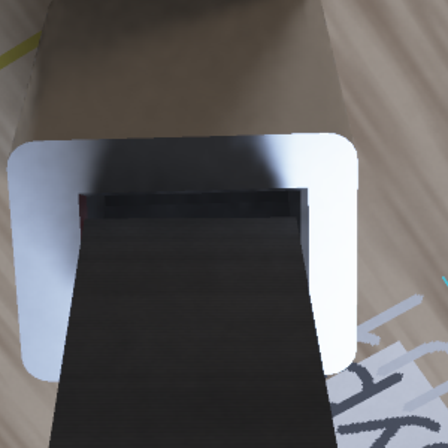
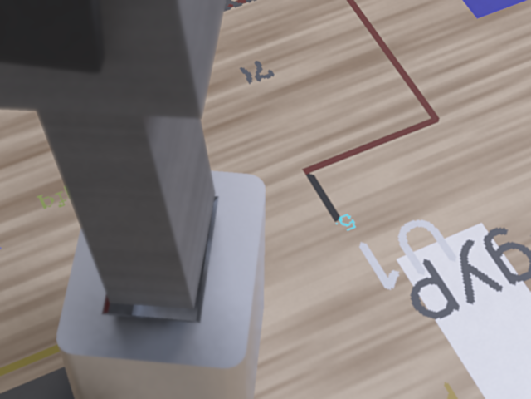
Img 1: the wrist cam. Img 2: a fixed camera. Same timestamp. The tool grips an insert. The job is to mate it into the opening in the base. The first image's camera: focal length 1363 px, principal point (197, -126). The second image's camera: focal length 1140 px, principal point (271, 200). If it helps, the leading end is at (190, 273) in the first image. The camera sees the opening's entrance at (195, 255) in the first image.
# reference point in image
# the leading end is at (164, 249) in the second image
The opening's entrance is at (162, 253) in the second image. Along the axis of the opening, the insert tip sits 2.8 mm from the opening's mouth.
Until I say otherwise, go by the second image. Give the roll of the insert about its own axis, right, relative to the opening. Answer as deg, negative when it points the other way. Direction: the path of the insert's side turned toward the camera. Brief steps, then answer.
Across its leading end, its midline runs from (129, 246) to (200, 251)
Matched to the opening, that would run from (129, 247) to (200, 250)
So it's rolled about 2° left
Answer: -2
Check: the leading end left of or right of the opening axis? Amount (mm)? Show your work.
Leading end at (164, 249), opening at (162, 253)
Gap along the axis ≈ 2.8 mm
Pushed straight in, it lands at (165, 256)
Its miss has a component of 3.1 px right
Scale that way ≈ 5.13 px/mm
Offset = 3.1 / 5.13 = 0.6 mm
Answer: right, 0.6 mm
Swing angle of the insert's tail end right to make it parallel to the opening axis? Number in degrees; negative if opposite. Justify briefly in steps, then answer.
Leading end at (164, 249)
50 mm back along its center line: (116, 76)
If it were straight, that would be at (144, 80)
The difference has a component of 27.7 px left
At about 6.38 px/mm, that's 27.7 / 6.38 = 4.3 mm
Its tail end leans asin(4.3 / 50) = 5° that way, so its leading end points right
Answer: +5
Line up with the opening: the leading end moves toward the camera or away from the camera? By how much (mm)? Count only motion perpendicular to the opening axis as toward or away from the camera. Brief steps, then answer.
The second image: leading end at (164, 249), opening at (162, 253)
The first image: leading end at (190, 273), opening at (195, 255)
Let g be the gap along the axis, d the offset away from the second image's camera, and s the offset to the right in the second image
s ≈ 0.6 mm
In the second image it looks 0.7 mm out along the axis: 0.53 g + 0.85 d = 0.7
In the first image it looks 2.2 mm out along the axis: 0.54 g - 0.23 d + 0.81 s = 2.2
Solving: g = 2.8 mm, d = -0.9 mm
Answer: away, 0.9 mm
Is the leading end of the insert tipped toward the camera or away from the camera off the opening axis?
toward
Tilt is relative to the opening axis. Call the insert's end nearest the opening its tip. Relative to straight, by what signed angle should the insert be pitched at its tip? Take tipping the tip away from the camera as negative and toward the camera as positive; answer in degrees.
-2°
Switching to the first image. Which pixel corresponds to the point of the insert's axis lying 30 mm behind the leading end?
(192, 412)
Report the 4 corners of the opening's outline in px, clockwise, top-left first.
(85, 199), (301, 194), (302, 309), (92, 314)
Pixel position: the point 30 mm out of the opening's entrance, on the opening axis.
(195, 411)
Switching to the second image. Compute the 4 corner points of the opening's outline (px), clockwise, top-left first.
(130, 192), (213, 199), (195, 318), (107, 310)
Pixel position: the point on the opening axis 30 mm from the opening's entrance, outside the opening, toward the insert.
(150, 162)
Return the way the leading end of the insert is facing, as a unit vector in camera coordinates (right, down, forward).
[0.08, 0.58, 0.81]
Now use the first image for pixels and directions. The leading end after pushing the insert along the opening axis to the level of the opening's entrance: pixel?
(190, 260)
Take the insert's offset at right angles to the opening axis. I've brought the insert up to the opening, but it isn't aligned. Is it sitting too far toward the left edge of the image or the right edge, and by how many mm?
The left edge, 0.6 mm
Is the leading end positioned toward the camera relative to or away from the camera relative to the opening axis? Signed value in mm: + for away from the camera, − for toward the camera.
+0.8
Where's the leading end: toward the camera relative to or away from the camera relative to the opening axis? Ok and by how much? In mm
away, 0.8 mm
